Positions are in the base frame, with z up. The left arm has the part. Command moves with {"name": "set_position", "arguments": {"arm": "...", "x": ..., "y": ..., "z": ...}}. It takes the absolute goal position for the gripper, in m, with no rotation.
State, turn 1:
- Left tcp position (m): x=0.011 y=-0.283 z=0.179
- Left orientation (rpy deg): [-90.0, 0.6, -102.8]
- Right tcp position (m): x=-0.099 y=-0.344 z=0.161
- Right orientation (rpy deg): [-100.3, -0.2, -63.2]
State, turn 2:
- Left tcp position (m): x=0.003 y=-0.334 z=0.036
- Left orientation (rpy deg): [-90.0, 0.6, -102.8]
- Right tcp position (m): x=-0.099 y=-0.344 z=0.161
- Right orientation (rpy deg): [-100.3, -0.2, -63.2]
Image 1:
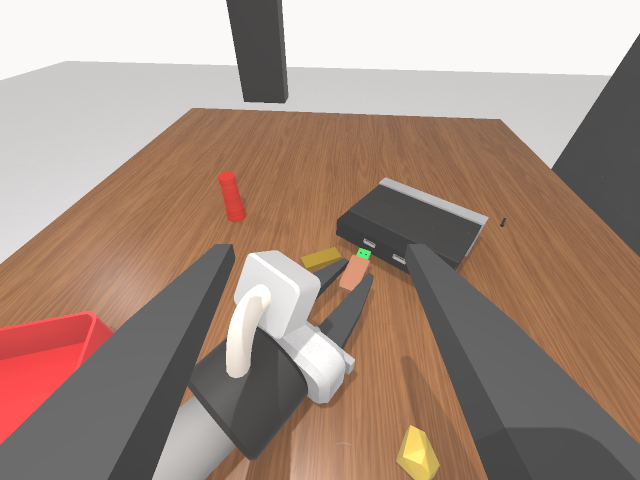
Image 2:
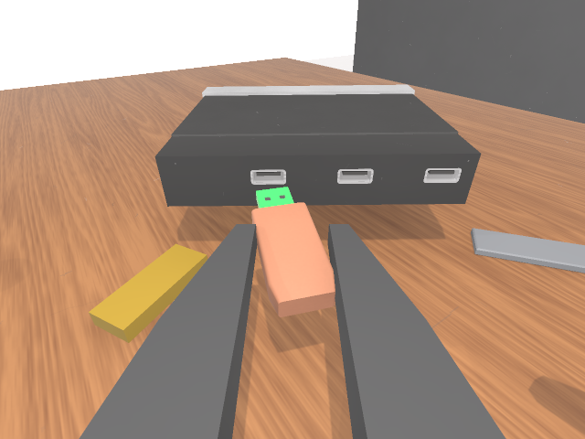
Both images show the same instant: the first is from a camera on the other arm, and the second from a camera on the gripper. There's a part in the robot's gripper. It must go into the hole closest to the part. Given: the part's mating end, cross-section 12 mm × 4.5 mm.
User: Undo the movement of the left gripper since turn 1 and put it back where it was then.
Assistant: {"name": "set_position", "arguments": {"arm": "left", "x": 0.011, "y": -0.283, "z": 0.179}}
